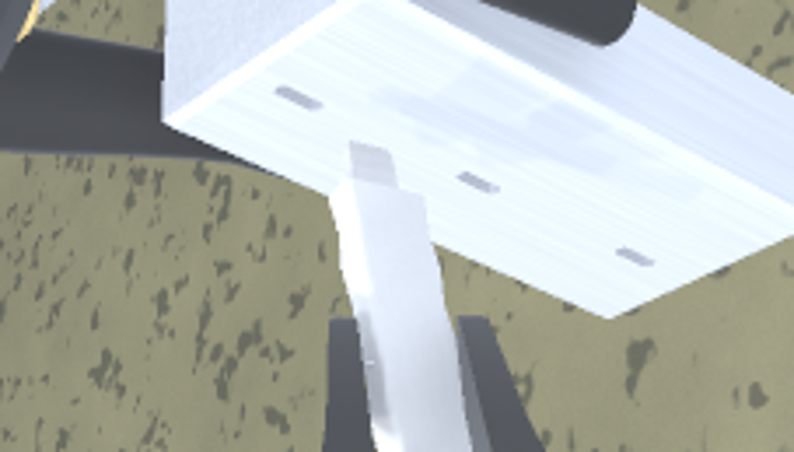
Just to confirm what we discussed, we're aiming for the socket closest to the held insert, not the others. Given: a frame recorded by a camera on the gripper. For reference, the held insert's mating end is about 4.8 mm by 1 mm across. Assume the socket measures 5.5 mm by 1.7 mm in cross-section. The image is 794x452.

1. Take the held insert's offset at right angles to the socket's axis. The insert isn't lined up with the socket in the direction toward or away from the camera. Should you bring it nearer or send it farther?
Farther
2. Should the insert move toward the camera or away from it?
away
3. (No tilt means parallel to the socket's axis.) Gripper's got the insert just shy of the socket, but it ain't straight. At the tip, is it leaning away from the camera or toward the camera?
Away
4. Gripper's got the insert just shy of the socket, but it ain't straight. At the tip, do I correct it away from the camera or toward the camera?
Toward
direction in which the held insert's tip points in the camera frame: [-0.13, -0.78, 0.61]
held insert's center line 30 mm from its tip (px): (424, 433)
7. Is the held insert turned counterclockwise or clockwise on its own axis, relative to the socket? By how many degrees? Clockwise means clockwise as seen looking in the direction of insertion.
Hard to tell from this view: somewhere between 1.0° clockwise and 28.0° counterclockwise. I'd look again from closer, or from another side.
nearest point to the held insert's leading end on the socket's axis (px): (299, 163)
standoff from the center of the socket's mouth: 7.1 mm
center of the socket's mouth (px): (299, 98)
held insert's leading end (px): (366, 148)
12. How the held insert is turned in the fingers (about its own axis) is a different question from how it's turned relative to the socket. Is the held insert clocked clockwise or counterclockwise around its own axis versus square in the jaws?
clockwise
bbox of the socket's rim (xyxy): [274, 85, 323, 111]
